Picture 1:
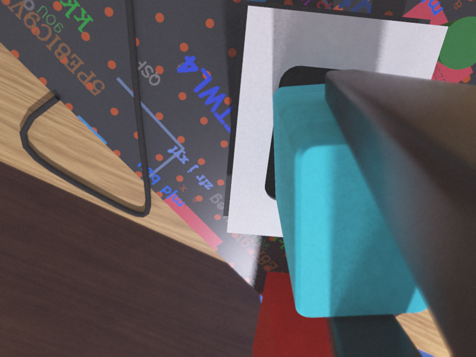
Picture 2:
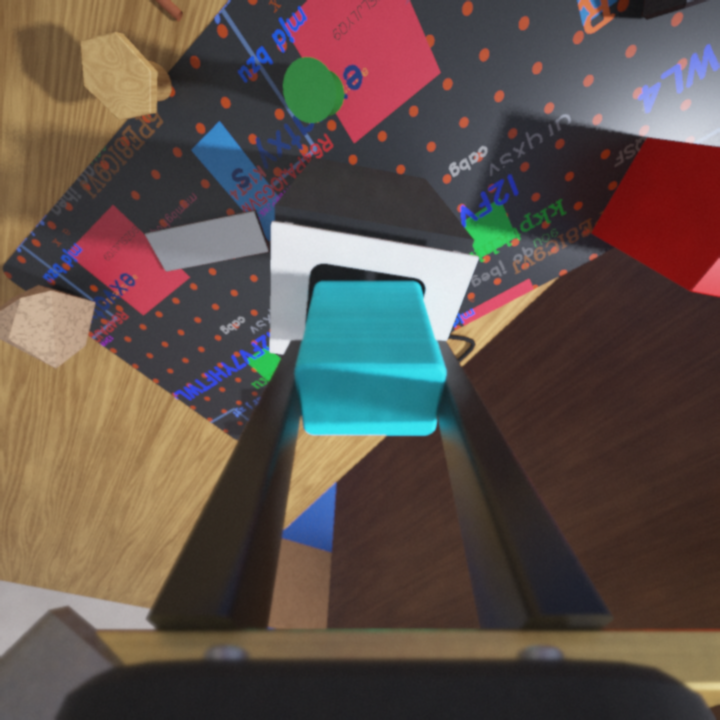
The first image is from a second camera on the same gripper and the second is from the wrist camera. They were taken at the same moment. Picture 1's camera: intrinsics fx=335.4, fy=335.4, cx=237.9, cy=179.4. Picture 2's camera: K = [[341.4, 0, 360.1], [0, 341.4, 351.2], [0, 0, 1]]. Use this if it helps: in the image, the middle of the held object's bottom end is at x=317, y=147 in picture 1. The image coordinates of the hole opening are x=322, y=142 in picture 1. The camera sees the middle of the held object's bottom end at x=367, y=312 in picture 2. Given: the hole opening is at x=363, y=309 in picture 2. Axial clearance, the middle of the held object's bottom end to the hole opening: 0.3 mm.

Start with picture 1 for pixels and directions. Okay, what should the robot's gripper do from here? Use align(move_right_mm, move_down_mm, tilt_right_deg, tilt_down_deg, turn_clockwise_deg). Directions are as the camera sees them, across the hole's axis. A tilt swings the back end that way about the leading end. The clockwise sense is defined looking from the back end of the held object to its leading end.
align(1.4, -1.5, 0, 0, 10)
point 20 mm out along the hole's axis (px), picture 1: x=340, y=168
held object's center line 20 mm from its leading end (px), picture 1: x=333, y=173
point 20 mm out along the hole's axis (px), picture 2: x=363, y=338
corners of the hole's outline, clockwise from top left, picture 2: x=310, y=260, x=430, y=279, x=408, y=349, x=303, y=335
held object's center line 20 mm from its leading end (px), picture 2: x=367, y=343
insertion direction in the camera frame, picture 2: [0.00, -0.60, 0.80]
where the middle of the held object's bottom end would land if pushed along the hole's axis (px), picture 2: x=367, y=312
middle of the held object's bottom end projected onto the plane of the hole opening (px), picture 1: x=317, y=147
